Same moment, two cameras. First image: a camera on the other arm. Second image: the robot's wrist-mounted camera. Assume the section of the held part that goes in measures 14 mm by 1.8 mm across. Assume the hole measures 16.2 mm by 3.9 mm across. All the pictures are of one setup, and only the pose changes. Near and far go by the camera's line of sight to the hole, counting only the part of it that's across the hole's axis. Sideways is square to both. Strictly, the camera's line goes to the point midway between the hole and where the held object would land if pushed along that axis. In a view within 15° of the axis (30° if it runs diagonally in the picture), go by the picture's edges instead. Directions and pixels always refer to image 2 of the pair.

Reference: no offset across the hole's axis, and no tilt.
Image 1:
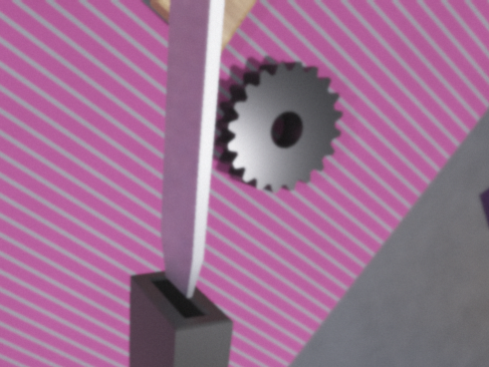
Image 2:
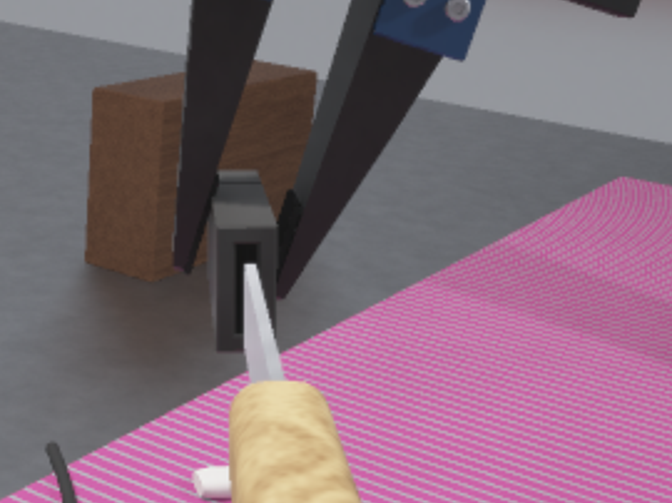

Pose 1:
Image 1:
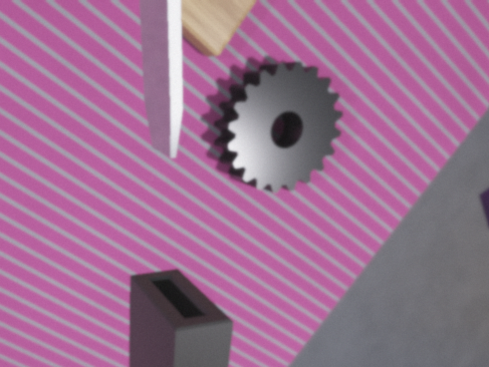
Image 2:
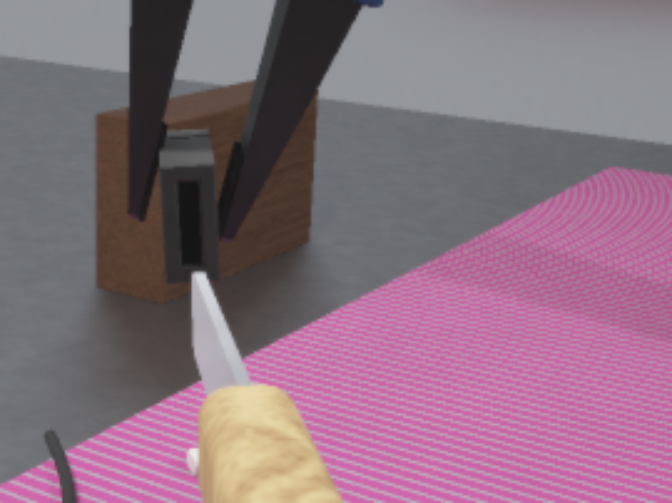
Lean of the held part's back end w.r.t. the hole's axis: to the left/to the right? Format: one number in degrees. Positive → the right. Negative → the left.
4
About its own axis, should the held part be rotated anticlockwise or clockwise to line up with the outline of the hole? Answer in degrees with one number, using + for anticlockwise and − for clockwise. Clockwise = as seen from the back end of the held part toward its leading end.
3
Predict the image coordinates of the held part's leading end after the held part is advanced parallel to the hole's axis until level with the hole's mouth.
[192, 270]
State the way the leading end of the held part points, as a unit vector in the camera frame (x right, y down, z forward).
[-0.08, -0.25, 0.96]

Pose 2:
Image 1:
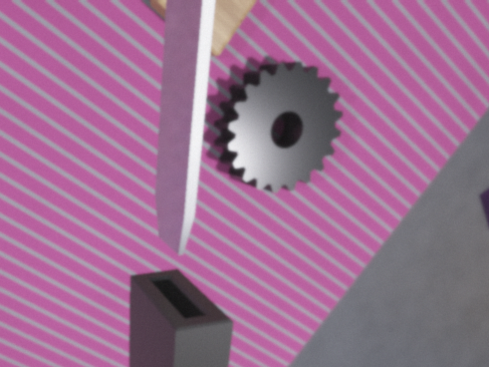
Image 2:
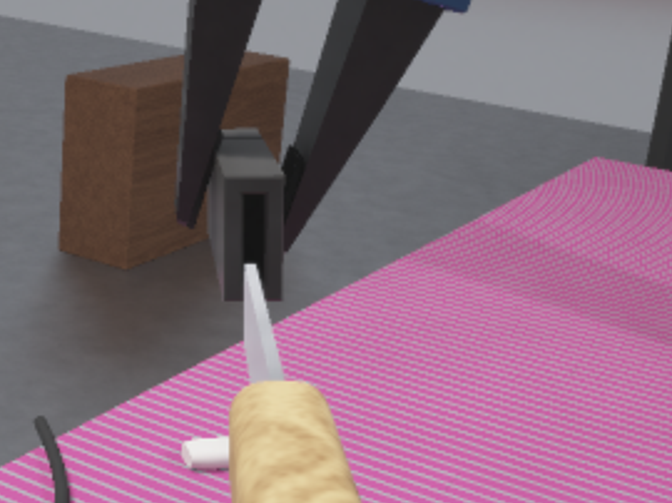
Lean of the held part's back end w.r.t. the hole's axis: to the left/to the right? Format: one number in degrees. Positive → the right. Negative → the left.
-1
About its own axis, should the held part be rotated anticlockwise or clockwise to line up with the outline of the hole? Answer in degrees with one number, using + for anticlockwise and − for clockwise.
0
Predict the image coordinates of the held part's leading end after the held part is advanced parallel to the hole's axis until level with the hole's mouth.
[244, 283]
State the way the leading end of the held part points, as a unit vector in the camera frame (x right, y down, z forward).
[0.00, -0.27, 0.96]

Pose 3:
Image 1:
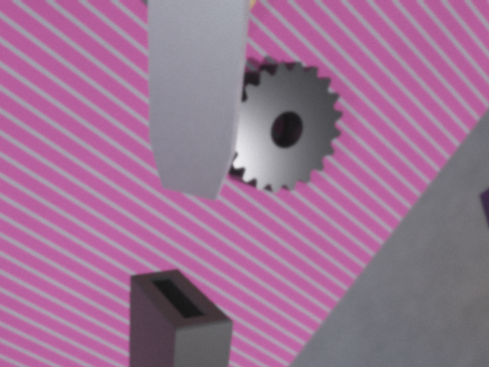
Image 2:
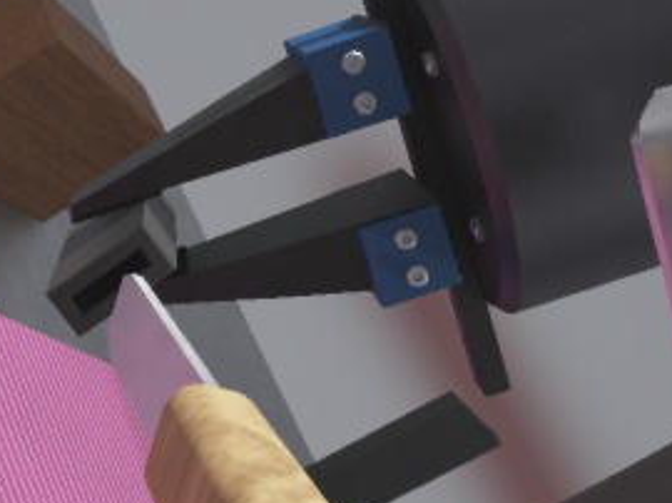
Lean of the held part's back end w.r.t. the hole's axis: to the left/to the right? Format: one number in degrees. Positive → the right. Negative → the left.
11
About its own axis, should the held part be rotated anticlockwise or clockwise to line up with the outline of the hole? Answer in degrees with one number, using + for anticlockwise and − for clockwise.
-37
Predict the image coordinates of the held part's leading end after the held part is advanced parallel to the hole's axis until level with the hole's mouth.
[122, 275]
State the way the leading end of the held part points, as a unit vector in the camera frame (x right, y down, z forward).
[-0.18, -0.25, 0.95]

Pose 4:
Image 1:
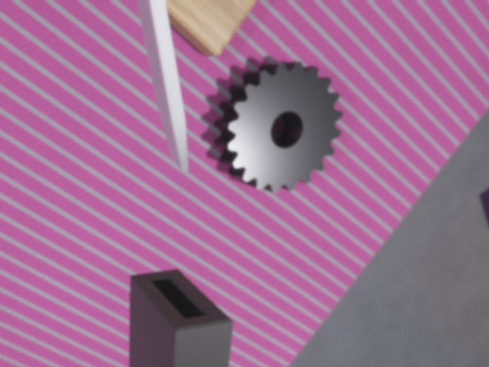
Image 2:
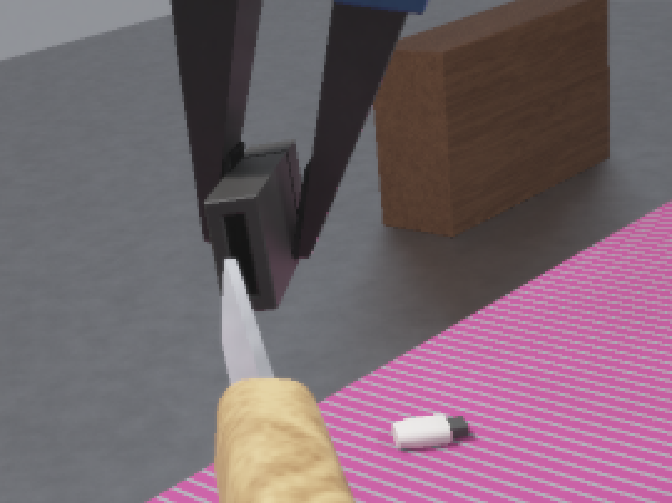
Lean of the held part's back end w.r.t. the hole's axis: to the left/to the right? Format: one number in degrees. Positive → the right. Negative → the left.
11
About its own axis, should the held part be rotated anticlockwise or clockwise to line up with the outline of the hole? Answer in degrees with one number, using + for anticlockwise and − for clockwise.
13
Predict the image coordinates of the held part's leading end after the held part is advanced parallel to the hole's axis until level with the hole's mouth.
[247, 250]
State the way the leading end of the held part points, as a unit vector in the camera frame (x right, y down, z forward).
[-0.03, -0.27, 0.96]
